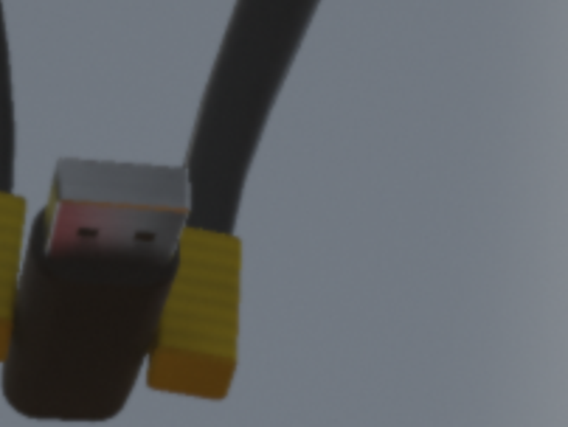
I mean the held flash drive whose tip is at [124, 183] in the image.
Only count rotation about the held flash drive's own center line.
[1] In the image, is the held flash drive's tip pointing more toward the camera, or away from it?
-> toward
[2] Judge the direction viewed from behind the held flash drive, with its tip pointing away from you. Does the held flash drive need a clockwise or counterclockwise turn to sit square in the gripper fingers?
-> counterclockwise
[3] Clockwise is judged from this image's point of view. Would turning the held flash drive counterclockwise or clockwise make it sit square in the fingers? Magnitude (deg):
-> clockwise, 7 deg
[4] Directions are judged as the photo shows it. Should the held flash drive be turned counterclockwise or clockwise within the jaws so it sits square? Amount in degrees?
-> clockwise, 7 deg
